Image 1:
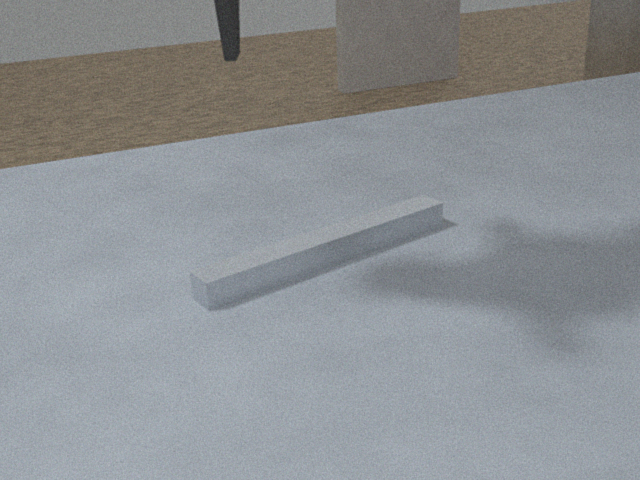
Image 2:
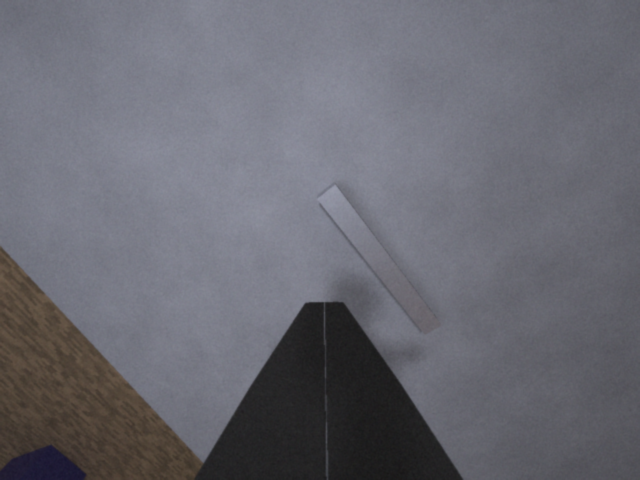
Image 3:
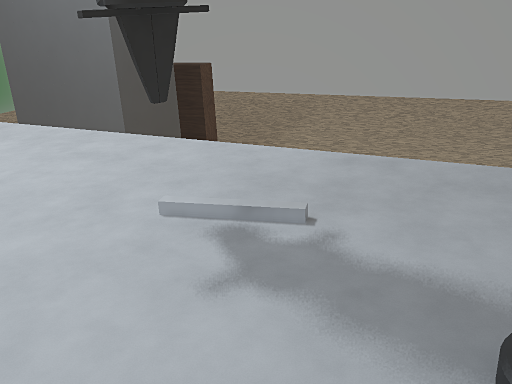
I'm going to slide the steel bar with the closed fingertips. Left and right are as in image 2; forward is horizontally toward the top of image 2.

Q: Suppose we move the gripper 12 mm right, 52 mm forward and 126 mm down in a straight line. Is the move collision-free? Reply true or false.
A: false
